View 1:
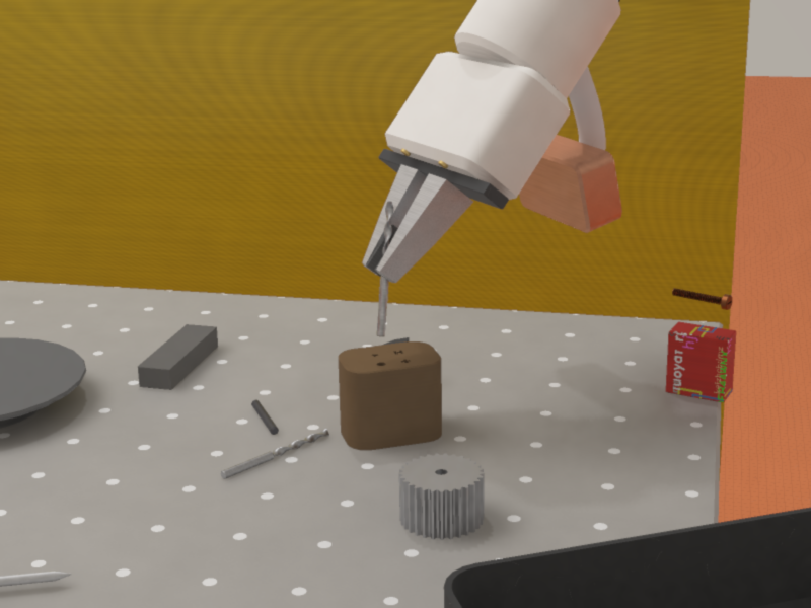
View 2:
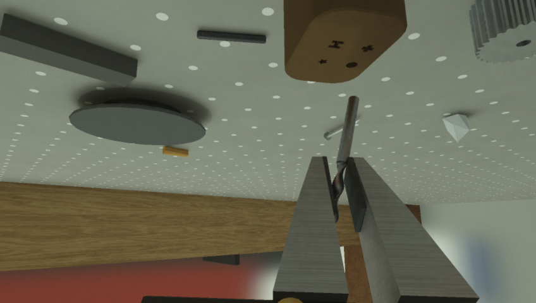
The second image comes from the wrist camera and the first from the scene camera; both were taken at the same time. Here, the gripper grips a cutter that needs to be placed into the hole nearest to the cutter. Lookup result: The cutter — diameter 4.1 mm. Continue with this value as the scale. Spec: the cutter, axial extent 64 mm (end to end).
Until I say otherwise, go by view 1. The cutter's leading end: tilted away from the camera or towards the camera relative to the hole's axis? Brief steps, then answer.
If it were straight, the cutter would be seen about 69° from end-on
It's seen about 89° from end-on
Its tail end leans 89 - 69 = 20° away from the camera, so its leading end points towards the camera
So: Towards
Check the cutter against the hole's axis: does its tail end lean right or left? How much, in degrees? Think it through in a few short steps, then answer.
Leading end at [380, 336]
50 mm back along its center line: [387, 231]
If it were straight, that would be at [378, 235]
The difference has a component of 10.0 px right
At about 2.13 px/mm, that's 10.0 / 2.13 = 4.7 mm
Its tail end leans asin(4.7 / 50) = 5° that way, so its leading end points left
So: Right, 5°
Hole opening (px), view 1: [381, 364]
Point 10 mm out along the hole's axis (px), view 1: [380, 344]
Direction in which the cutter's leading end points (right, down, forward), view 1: [-0.07, 1.00, -0.02]
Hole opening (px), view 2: [351, 65]
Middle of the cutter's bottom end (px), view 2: [354, 98]
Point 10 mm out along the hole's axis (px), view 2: [353, 88]
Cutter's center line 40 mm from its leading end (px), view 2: [336, 194]
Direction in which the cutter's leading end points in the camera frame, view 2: [0.26, -0.86, 0.44]
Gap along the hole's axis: 14.0 mm
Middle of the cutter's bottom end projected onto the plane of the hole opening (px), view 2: [351, 65]
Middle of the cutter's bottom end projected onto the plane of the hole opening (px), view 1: [381, 364]
